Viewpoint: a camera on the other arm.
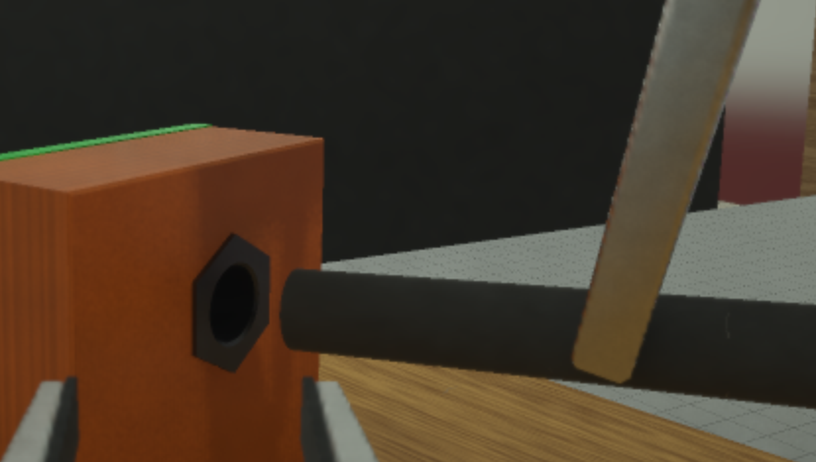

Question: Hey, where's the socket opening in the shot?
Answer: (235, 304)
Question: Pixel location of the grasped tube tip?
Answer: (295, 309)
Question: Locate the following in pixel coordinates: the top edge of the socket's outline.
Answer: (243, 265)
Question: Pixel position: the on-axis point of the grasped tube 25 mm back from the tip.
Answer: (404, 318)
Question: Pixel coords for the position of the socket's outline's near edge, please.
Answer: (213, 299)
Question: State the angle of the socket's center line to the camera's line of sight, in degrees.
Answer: 56
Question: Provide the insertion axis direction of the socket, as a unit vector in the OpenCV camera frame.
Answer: [-0.79, -0.08, 0.61]
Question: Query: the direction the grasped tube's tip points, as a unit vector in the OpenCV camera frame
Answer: [-0.88, 0.00, 0.48]
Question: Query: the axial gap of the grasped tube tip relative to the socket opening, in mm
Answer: 16.8
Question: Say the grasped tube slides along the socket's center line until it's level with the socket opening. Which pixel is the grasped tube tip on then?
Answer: (235, 295)
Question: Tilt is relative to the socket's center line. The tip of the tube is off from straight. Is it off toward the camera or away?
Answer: toward
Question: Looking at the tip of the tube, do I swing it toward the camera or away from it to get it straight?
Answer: Away
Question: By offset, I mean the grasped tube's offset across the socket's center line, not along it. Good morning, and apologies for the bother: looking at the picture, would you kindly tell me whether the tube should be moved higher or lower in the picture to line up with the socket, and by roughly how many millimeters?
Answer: Lower, by 2.1 mm
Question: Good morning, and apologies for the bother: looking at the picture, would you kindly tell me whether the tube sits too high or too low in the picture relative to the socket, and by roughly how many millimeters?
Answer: Too high, by 2.1 mm
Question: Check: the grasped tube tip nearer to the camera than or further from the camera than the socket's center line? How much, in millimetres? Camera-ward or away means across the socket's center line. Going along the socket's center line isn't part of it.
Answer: 0.7 mm nearer
